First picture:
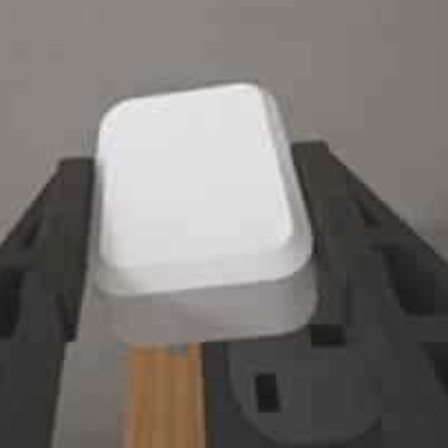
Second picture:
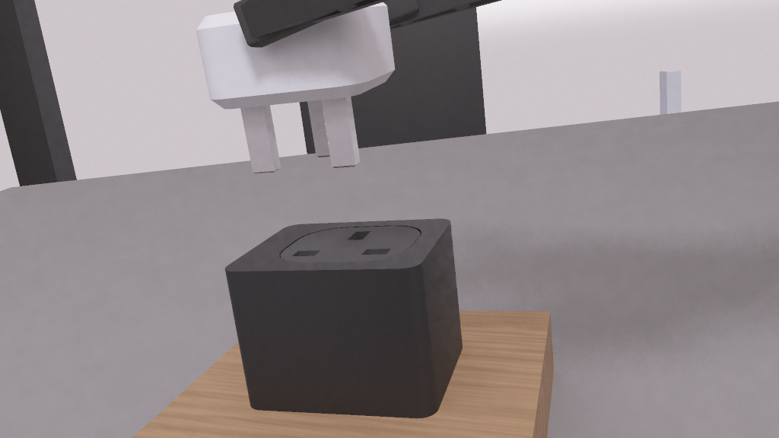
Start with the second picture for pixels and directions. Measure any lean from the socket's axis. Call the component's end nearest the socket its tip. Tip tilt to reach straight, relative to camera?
2° toward the camera.
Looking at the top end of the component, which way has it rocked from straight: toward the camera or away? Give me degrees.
Toward the camera, 2°
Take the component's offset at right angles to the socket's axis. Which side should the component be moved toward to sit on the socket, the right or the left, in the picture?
right
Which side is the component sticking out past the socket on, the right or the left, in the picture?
left
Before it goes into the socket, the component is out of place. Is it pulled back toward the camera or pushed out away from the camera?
Pulled back
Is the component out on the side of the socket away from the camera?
No
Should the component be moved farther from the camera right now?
Yes
